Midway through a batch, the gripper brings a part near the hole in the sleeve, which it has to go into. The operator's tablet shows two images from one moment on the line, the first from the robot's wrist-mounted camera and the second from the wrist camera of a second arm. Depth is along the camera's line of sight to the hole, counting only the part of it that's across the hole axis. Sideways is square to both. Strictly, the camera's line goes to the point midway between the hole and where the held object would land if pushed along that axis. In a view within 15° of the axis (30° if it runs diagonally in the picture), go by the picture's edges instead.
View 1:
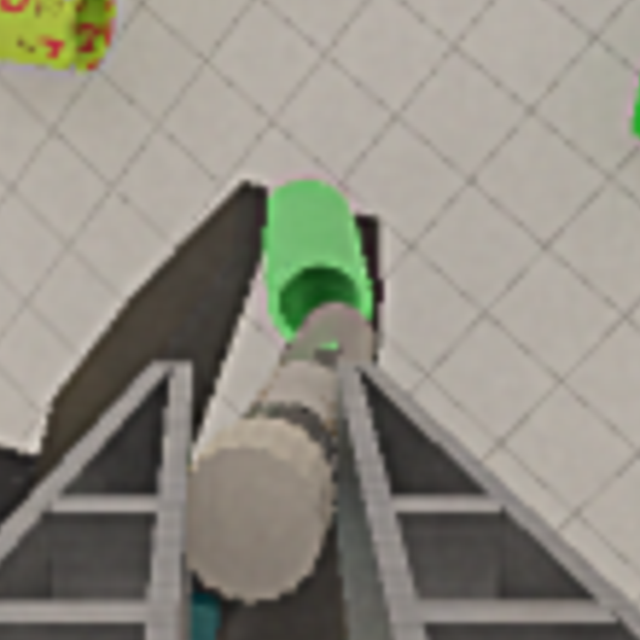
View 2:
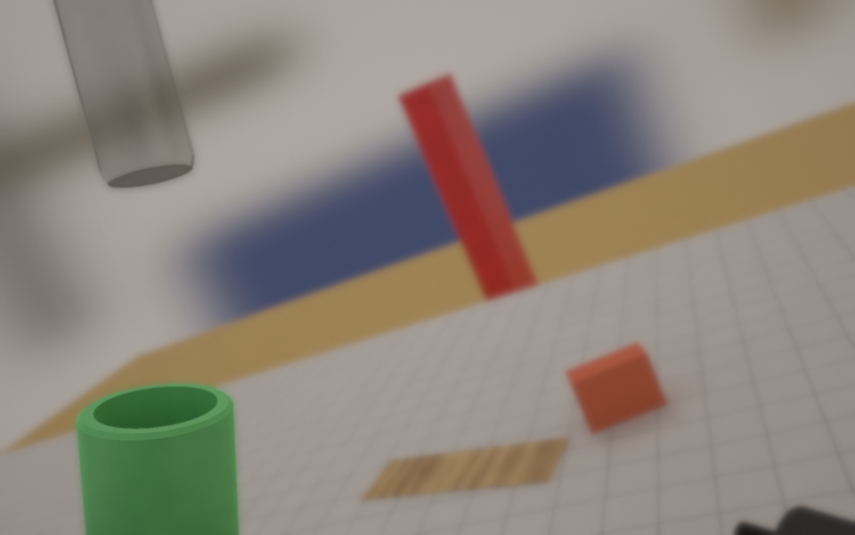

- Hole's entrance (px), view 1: (319, 303)
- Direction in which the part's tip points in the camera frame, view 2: [0.27, 0.96, -0.01]
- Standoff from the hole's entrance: 19.3 mm
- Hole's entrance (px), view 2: (157, 405)
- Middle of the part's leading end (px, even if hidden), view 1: (338, 340)
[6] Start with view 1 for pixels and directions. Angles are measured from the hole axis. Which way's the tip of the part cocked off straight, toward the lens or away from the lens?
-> Away
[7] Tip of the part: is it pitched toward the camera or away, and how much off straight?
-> Away, 17°
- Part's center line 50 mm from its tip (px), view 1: (255, 505)
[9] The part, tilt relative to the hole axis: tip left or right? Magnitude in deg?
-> Right, 9°
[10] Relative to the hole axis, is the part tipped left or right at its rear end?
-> Left
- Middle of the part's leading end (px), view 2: (151, 176)
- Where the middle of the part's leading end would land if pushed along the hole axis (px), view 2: (164, 385)
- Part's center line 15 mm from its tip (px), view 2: (107, 13)
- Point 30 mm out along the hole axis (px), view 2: (134, 43)
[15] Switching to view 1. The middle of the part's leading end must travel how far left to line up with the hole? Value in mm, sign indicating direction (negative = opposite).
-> 1.4
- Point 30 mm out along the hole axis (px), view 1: (341, 443)
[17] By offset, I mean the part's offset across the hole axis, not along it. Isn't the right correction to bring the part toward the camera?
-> No
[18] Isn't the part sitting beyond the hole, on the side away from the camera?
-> No
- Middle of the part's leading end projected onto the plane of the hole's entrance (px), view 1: (324, 261)
